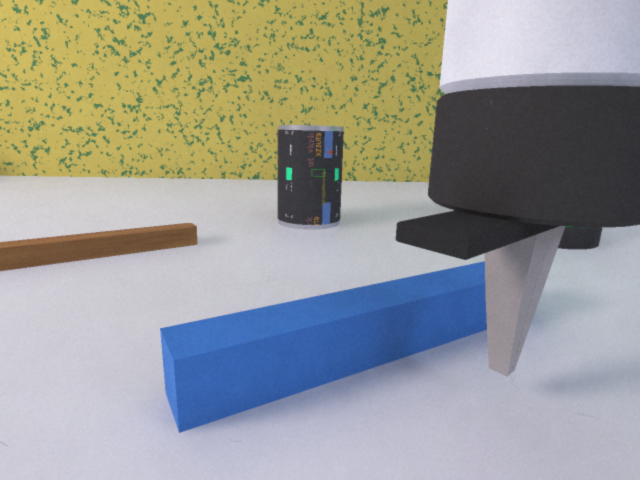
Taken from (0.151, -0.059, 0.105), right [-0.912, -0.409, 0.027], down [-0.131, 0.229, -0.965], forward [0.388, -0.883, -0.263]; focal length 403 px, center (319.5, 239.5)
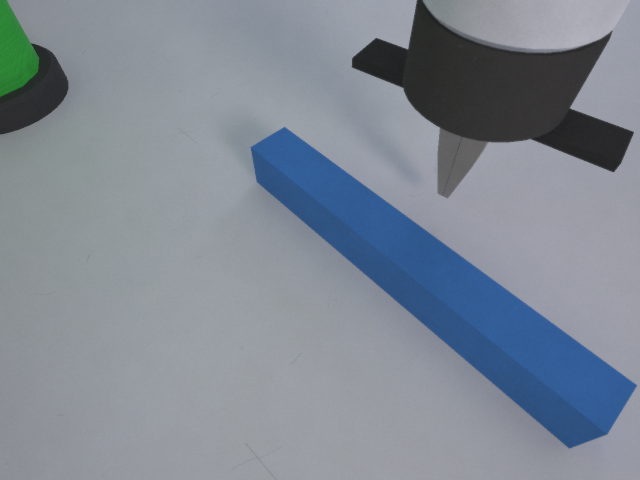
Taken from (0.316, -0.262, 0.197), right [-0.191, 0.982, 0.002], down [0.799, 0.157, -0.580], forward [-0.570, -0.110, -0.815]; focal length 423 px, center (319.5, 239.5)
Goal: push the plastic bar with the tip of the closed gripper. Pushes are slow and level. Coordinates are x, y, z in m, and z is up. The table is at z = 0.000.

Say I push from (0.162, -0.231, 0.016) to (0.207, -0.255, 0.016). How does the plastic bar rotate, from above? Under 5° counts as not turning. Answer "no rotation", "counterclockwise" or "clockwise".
counterclockwise
